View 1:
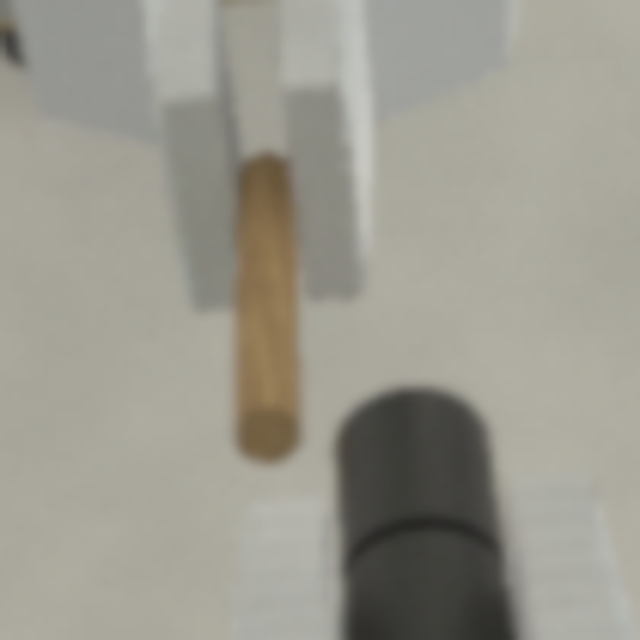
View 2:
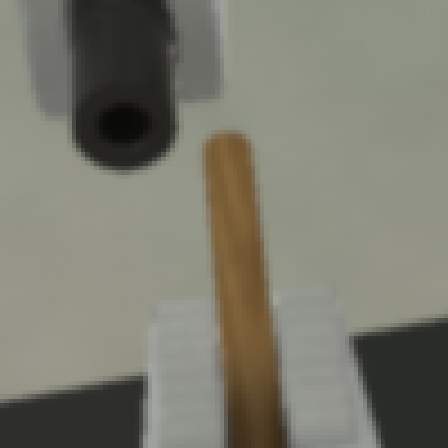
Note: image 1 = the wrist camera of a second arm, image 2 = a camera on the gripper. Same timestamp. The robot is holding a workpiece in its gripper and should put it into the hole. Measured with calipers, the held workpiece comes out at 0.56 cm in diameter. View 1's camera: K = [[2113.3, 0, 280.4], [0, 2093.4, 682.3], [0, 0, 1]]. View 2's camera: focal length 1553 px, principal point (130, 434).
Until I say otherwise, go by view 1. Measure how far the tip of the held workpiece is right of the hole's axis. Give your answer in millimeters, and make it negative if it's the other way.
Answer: -11.4

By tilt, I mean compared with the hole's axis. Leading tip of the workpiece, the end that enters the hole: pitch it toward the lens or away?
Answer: Away

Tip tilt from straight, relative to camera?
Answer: 6° toward the camera.

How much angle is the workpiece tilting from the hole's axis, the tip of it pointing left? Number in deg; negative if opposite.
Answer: 0

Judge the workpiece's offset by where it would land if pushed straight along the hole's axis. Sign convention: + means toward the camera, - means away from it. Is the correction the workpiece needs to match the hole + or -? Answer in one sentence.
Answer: The correction is +.

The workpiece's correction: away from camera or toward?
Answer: Toward the camera.
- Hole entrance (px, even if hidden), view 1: (411, 448)
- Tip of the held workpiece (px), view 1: (267, 435)
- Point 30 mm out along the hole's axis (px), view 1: (391, 229)
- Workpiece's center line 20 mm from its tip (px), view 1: (267, 310)
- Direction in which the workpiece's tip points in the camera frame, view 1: [0.01, 0.65, -0.76]
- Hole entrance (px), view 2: (124, 127)
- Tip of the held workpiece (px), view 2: (227, 150)
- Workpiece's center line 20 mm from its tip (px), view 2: (241, 279)
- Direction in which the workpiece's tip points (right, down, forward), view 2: [-0.03, -0.79, 0.61]
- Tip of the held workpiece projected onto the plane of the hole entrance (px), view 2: (224, 125)
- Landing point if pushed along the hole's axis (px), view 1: (268, 474)

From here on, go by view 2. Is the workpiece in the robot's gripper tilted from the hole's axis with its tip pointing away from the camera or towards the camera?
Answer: Towards

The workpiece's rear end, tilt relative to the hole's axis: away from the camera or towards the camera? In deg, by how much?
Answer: Away, 6°

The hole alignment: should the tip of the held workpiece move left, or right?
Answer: Left

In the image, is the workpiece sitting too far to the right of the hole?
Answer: Yes
